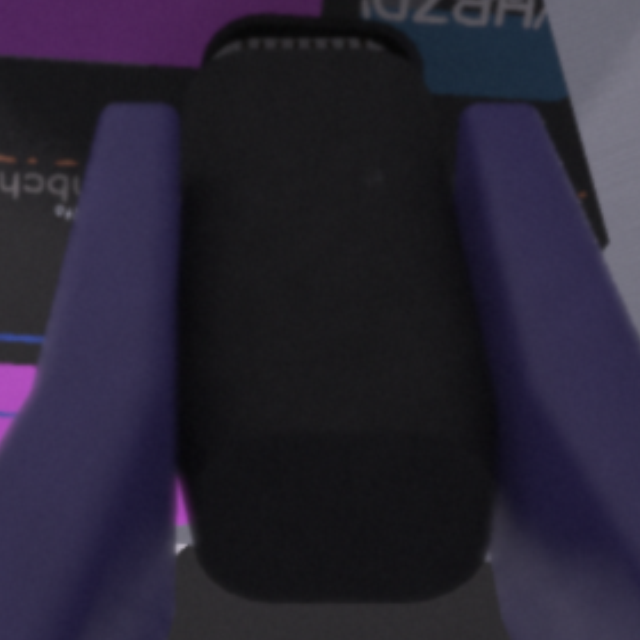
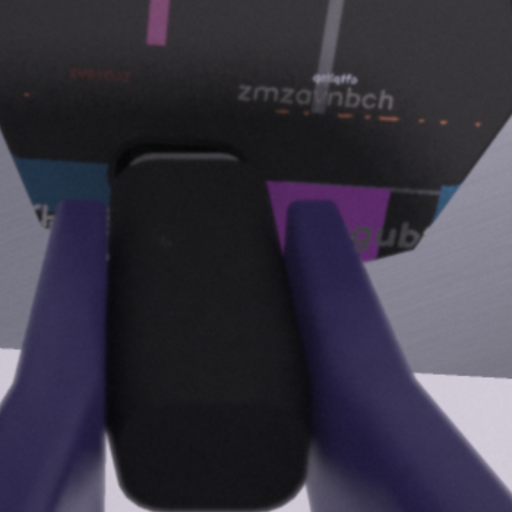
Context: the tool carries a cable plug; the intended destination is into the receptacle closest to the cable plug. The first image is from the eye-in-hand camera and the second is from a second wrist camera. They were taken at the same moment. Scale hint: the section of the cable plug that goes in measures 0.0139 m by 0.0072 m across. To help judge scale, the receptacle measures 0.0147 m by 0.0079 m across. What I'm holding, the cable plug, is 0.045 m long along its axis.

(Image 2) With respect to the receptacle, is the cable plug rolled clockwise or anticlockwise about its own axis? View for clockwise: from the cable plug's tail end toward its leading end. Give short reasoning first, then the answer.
Across its leading end, its midline runs from (124, 180) to (247, 180)
Matched to the receptacle, that would run from (124, 176) to (247, 184)
So it's rolled about 4° anticlockwise
Answer: anticlockwise

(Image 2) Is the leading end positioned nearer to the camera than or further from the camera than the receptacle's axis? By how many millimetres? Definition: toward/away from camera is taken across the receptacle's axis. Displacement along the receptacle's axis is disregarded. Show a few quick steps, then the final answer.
Image 2: leading end at (186, 180), receptacle at (178, 175)
Image 1: leading end at (302, 81), receptacle at (312, 74)
Let g be the gap along the axis, d the offset away from image 2's camera, and s the offset to the right in image 2
s ≈ 0.8 mm
In image 2 it looks 0.6 mm out along the axis: 0.48 g + 0.88 d - 0.01 s = 0.6
In image 1 it looks 0.4 mm out along the axis: 0.49 g - 0.87 d - 0.01 s = 0.4
Solving: g = 1.0 mm, d = 0.1 mm
Answer: further, 0.1 mm
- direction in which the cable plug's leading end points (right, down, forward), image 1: [0.00, -0.47, 0.88]
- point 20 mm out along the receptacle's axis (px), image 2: (187, 273)
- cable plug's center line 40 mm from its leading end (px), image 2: (208, 415)
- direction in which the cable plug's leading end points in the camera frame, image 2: [0.00, -0.47, 0.88]
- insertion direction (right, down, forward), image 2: [0.00, -0.47, 0.88]
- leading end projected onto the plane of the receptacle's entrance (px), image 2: (185, 176)
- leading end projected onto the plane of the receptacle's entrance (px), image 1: (301, 74)
